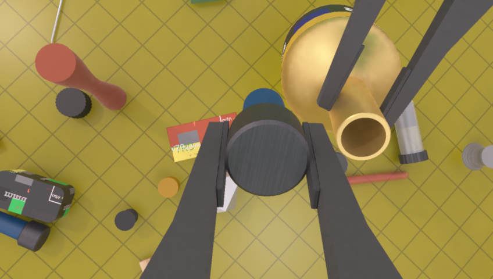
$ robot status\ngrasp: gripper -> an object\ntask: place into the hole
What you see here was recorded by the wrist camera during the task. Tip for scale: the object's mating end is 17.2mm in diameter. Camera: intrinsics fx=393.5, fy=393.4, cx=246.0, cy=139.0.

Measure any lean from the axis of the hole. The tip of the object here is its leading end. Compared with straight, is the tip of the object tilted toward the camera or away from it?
The tip is tilted 2.7° away from the camera.
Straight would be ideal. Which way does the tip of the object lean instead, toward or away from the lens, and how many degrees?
Away from the lens, 2.7°
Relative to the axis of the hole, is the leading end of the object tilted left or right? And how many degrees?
left, 4.9°
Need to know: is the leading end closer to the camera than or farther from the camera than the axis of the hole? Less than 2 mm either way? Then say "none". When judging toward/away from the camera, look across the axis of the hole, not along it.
closer
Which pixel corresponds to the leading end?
[263, 108]
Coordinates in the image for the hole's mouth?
[363, 137]
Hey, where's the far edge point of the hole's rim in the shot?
[365, 156]
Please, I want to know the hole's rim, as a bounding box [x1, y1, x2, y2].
[340, 117, 386, 156]
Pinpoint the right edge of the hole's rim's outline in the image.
[386, 134]
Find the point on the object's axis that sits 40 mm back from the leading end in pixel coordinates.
[266, 151]
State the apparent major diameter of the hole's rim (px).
46 px
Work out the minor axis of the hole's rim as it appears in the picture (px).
39 px
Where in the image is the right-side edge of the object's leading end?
[284, 104]
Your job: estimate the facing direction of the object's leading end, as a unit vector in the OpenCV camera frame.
[0.02, -0.39, 0.92]
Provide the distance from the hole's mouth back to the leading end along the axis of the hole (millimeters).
3 mm
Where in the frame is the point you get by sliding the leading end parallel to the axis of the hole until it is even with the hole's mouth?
[264, 105]
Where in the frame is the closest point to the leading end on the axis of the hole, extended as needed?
[364, 141]
